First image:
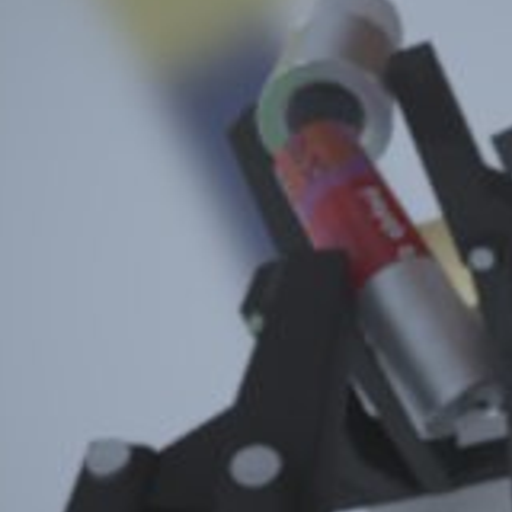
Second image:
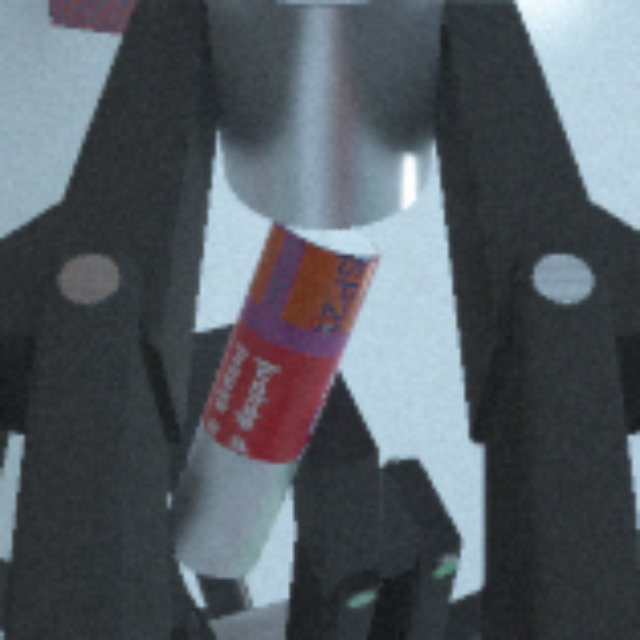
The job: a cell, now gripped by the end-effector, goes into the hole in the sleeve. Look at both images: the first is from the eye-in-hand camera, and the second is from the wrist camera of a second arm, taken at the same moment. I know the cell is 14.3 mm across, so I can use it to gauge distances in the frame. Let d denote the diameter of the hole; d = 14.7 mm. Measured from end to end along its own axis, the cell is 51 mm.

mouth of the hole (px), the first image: (324, 122)
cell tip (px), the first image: (315, 153)
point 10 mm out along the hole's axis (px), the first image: (317, 148)
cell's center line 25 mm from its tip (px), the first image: (383, 266)
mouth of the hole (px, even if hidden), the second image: (327, 160)
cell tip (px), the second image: (328, 234)
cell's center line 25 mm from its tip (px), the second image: (264, 404)
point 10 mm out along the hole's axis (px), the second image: (328, 222)
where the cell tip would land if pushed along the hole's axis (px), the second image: (327, 160)
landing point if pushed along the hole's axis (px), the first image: (324, 122)
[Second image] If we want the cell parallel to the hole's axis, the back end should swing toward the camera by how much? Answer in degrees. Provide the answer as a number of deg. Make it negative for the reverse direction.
-28.5
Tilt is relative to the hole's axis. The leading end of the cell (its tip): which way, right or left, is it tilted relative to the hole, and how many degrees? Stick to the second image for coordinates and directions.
Right, 20.5°
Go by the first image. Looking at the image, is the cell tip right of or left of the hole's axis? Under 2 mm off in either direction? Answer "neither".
neither
